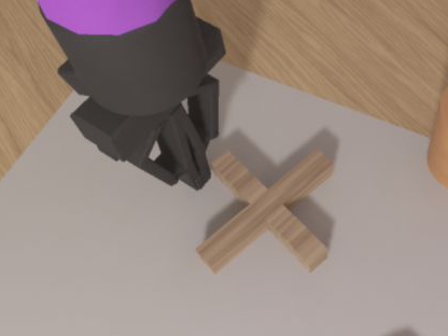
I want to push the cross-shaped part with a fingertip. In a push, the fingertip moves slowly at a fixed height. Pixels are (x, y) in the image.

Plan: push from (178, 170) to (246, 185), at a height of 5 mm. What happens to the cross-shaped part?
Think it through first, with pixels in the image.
In the image, it goes mostly right.
The center of mass is at (267, 209).
The push's line passes above the center of mass.
Pushing right, above the center of mass, turns it clockwise.
Answer: It slides, and turns clockwise by about 20° (seen from above).
